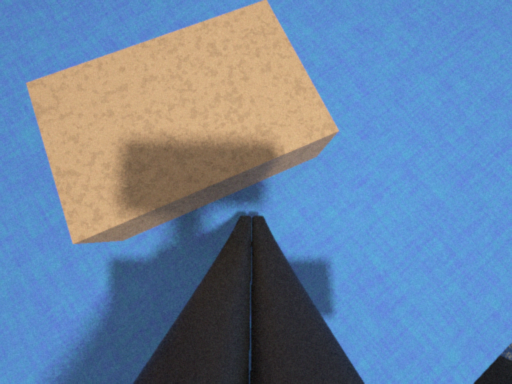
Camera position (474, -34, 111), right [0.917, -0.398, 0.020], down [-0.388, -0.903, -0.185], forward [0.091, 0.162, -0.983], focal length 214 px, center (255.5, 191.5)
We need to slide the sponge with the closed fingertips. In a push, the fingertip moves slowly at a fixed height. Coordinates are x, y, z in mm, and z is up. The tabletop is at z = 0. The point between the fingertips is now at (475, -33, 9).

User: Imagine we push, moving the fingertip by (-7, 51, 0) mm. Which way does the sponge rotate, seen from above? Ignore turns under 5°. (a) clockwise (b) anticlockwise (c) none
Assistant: c
